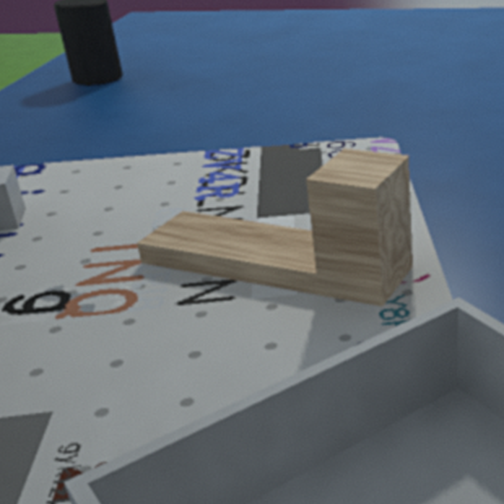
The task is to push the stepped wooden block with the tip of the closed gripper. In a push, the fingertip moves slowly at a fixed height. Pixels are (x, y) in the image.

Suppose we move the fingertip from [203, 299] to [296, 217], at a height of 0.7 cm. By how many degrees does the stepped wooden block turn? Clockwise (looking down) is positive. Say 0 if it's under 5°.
52
